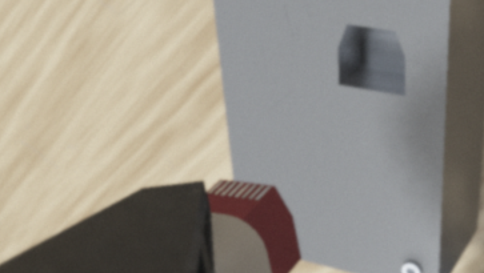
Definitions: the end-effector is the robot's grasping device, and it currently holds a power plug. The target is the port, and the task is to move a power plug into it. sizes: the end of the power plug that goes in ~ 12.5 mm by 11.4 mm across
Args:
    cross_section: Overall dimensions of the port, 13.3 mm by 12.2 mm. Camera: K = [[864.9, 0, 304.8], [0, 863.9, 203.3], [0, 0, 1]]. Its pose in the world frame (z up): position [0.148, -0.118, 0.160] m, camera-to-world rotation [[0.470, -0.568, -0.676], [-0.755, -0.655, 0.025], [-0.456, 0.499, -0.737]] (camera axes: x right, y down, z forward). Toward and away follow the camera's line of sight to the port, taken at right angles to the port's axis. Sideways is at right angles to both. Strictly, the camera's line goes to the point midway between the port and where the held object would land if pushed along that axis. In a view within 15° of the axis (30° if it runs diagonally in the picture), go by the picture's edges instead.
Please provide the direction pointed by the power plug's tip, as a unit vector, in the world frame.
[0.02, 0.01, -1.00]
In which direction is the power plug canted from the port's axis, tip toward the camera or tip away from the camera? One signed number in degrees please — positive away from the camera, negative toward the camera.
-1
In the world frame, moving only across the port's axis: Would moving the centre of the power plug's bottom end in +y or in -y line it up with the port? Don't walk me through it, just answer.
+y
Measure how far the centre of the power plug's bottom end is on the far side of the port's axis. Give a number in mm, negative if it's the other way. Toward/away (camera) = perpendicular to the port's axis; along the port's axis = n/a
-0.9
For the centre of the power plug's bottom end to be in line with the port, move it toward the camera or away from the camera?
away
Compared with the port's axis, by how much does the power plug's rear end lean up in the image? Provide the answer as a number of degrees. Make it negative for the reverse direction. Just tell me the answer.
-1
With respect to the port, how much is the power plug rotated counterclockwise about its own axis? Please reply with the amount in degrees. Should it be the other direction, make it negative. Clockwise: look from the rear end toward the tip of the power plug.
7
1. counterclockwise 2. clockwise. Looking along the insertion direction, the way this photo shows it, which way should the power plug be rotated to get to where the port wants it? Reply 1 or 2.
2
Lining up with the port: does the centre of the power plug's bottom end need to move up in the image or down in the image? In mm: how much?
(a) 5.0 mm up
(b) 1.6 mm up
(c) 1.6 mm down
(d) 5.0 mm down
a
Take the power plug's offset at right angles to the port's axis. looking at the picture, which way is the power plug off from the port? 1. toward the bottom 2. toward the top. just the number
1
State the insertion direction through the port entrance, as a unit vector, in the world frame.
[0.00, 0.00, -1.00]
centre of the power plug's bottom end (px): (256, 217)
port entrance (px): (371, 59)
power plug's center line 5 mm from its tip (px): (237, 236)
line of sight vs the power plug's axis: 47°
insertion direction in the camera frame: [0.46, -0.50, 0.74]
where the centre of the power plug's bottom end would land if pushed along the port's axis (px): (393, 76)
